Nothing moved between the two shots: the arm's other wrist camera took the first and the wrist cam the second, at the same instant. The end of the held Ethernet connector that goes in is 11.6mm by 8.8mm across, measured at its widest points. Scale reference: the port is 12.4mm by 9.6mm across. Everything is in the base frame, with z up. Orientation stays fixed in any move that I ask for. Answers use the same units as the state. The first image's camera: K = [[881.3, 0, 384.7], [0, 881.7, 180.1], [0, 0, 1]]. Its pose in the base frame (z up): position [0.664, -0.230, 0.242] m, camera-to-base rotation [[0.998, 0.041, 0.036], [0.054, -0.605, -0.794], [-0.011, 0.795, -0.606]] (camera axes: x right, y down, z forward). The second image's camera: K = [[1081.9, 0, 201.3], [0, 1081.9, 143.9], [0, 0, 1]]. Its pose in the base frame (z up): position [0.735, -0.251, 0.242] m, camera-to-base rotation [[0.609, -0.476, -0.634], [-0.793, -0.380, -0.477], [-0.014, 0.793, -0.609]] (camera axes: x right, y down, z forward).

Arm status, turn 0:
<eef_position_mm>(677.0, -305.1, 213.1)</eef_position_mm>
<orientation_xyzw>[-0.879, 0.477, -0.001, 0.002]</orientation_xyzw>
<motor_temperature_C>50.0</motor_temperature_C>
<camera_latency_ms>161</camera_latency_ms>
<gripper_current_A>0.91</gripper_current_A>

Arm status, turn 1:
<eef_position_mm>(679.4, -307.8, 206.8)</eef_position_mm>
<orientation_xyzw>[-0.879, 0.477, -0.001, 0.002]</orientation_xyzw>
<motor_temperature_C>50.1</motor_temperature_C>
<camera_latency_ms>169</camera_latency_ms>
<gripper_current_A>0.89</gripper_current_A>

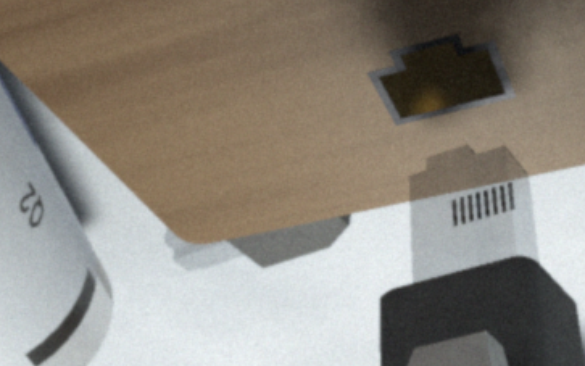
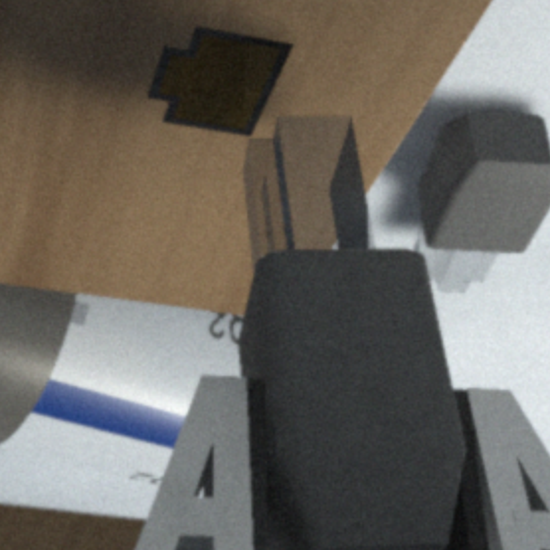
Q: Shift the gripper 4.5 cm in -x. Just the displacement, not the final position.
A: (-45.0, 0.0, 0.0)
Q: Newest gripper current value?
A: 0.89 A
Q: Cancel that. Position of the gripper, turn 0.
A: (677.0, -305.1, 213.1)
